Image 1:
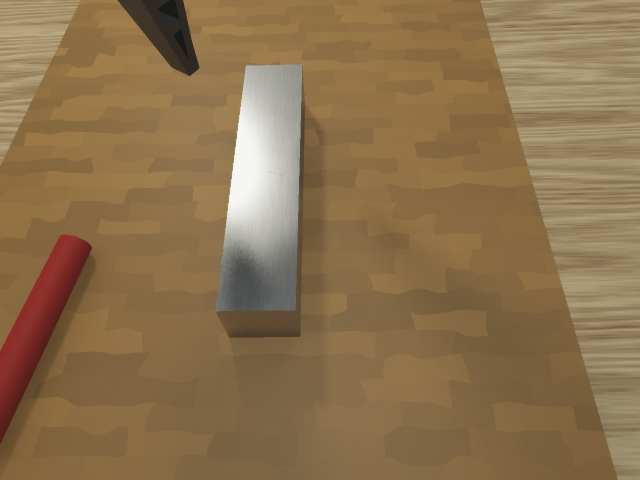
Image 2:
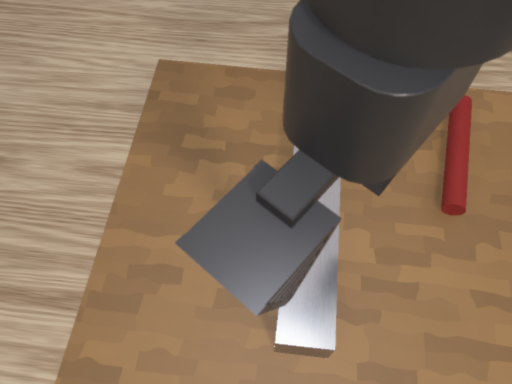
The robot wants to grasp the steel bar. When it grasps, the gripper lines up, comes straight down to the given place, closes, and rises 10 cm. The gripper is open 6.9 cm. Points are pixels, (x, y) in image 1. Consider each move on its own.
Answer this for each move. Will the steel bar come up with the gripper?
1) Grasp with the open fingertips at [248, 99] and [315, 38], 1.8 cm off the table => No
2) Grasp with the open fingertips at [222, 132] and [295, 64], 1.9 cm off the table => No
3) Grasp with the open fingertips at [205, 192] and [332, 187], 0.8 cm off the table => Yes
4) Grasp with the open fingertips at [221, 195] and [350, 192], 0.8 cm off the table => Yes
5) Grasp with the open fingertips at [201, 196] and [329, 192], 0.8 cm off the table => Yes
